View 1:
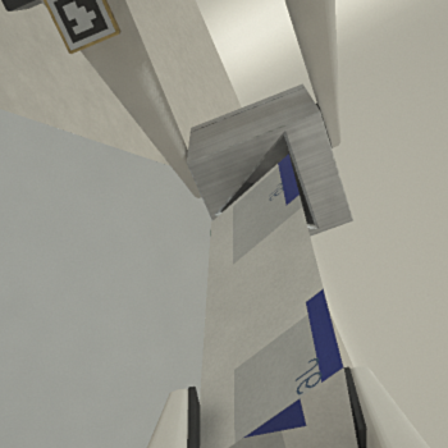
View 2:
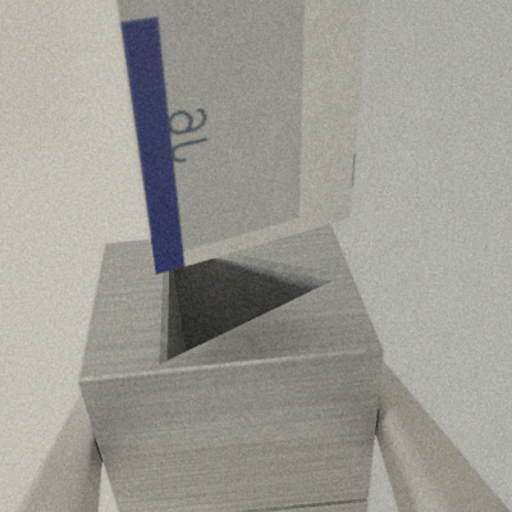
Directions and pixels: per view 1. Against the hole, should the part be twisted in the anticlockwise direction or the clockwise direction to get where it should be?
anticlockwise
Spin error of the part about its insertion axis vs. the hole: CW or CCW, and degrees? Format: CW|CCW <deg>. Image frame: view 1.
CW 8
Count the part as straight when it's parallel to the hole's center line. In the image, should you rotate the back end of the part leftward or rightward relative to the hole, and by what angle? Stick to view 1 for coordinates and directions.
Rightward, 2°
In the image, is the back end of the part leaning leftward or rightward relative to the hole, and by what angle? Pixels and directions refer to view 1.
Leftward, 2°
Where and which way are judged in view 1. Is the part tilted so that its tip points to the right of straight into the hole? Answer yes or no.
yes
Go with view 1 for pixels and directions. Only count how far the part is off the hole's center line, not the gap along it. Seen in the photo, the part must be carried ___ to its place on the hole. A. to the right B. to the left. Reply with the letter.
A
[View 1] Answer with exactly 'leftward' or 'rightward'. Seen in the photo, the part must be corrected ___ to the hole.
rightward
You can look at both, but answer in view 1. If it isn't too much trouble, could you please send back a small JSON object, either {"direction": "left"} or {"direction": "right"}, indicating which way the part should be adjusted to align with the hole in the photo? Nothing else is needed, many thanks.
{"direction": "right"}
